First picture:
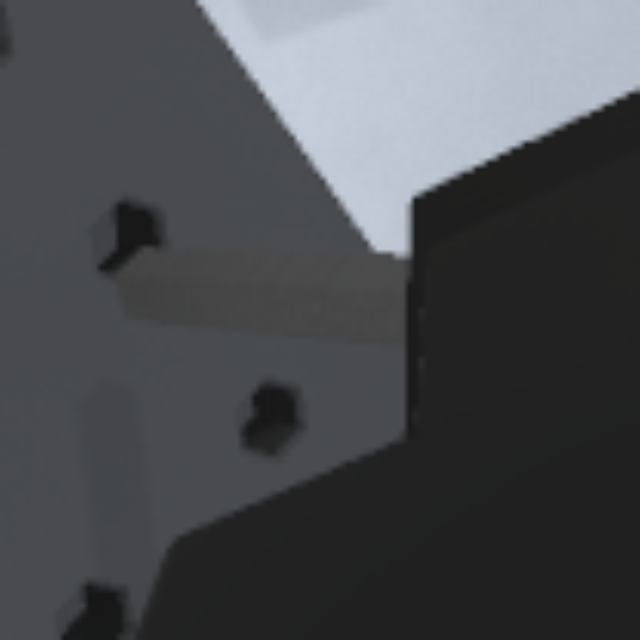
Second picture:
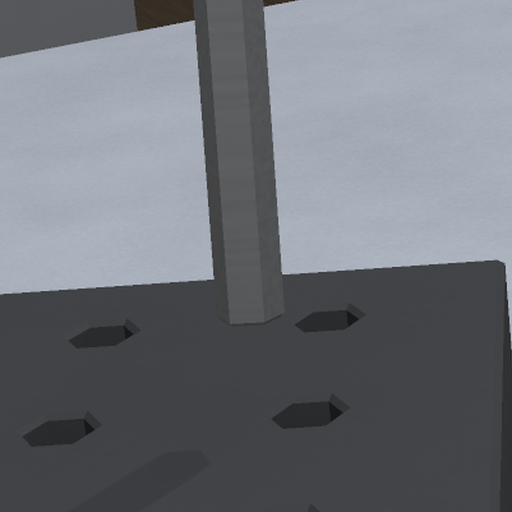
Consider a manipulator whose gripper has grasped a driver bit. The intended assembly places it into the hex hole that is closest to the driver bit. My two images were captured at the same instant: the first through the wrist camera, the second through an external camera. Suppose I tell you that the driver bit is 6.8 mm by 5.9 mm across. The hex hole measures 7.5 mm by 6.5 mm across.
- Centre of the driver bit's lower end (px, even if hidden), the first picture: (147, 286)
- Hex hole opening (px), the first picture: (130, 242)
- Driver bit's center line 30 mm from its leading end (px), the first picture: (340, 297)
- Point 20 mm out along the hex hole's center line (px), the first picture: (254, 268)
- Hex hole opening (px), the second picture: (307, 410)
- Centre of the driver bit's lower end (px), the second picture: (250, 318)
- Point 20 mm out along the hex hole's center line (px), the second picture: (287, 227)
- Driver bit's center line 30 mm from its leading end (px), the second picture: (230, 25)
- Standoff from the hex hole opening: 10.1 mm
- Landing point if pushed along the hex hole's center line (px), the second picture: (261, 410)
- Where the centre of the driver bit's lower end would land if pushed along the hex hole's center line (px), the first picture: (88, 272)

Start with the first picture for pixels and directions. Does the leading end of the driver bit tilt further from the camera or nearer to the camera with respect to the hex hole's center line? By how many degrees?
Further, 5°

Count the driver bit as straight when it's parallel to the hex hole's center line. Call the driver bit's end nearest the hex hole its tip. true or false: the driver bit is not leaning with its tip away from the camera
false

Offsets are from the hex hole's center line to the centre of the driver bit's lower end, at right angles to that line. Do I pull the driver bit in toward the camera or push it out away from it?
Push it out away from the camera, 3.5 mm.

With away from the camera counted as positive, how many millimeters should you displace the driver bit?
3.5 mm

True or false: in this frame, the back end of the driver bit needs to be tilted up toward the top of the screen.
False

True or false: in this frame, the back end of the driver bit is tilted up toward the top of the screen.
True
